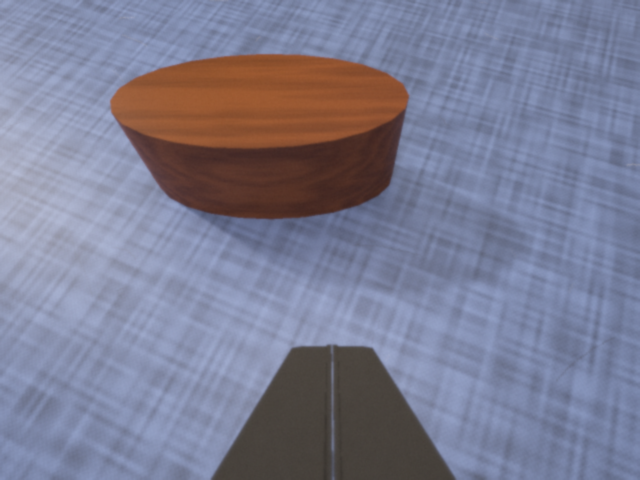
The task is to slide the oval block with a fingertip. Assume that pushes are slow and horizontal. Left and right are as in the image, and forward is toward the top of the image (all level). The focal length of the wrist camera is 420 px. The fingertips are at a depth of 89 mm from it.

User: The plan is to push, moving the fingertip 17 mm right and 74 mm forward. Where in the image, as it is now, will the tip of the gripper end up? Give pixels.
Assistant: (388, 95)

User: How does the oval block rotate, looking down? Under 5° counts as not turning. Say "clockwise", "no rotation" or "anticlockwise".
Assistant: anticlockwise

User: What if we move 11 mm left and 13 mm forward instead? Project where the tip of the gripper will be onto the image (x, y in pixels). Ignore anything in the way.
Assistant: (283, 298)

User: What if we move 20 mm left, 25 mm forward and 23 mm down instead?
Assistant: (263, 283)
